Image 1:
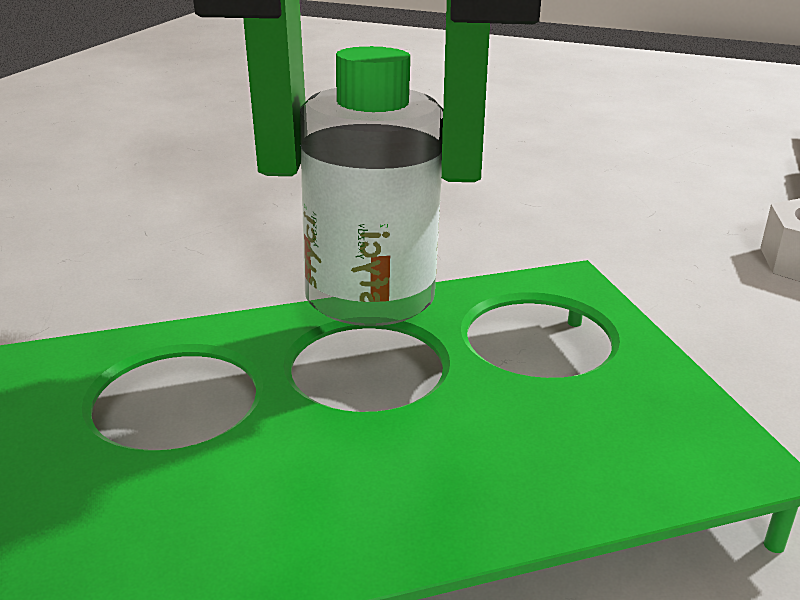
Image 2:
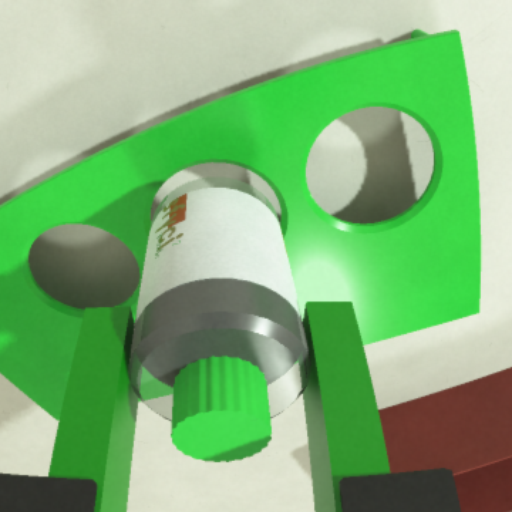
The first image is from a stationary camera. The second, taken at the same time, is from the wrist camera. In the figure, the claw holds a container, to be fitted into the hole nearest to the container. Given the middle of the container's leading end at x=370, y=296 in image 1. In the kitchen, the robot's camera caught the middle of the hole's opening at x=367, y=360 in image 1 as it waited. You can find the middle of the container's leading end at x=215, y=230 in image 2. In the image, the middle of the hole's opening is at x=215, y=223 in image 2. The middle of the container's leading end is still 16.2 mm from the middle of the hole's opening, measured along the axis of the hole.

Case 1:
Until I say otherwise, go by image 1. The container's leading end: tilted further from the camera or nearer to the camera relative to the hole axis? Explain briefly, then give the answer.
If it were straight, the container would be seen about 60° from end-on
It's seen about 62° from end-on
Its rear end leans 62 - 60 = 2° further from the camera, so its leading end points nearer to the camera
So: Nearer

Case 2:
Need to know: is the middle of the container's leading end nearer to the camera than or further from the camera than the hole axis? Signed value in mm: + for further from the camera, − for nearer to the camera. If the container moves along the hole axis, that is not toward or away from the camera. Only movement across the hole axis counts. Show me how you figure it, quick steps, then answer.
Image 1: leading end at x=370, y=296, hole at x=367, y=360
Image 2: leading end at x=215, y=230, hole at x=215, y=223
Let g be the gap along the axis, d the offset away from image 1's camera, and s the offset to the right in image 1
s ≈ 1.1 mm
In image 1 it looks 18.1 mm out along the axis: 0.82 g + 0.57 d = 18.1
In image 2 it looks 2.1 mm out along the axis: 0.56 g - 0.82 d - 0.13 s = 2.1
Solving: g = 16.3 mm, d = 8.4 mm
So: 8.4

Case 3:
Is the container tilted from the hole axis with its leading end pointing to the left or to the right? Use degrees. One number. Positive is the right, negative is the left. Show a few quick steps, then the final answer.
Leading end at x=370, y=296
50 mm back along its center line: x=372, y=126
If it were straight, that would be at x=367, y=128
The difference has a component of 5.1 px to the right
At about 3.89 px/mm, that's 5.1 / 3.89 = 1.3 mm
Its rear end leans asin(1.3 / 50) = 1° that way, so its leading end points to the left
So: -1

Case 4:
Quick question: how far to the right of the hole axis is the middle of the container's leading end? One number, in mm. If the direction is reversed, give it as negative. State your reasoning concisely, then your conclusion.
Leading end at x=370, y=296, hole at x=367, y=360
Gap along the axis ≈ 16.2 mm
Pushed straight in, it lands at x=370, y=344
Its miss has a component of 3.9 px to the right
Scale that way ≈ 3.44 px/mm
Offset = 3.9 / 3.44 = 1.1 mm
So: 1.1
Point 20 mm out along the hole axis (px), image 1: x=366, y=300
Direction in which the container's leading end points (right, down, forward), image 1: [-0.03, 0.88, 0.47]
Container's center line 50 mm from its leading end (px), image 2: x=219, y=362
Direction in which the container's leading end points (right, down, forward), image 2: [0.01, -0.73, 0.69]
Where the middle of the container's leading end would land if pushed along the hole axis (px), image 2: x=215, y=201
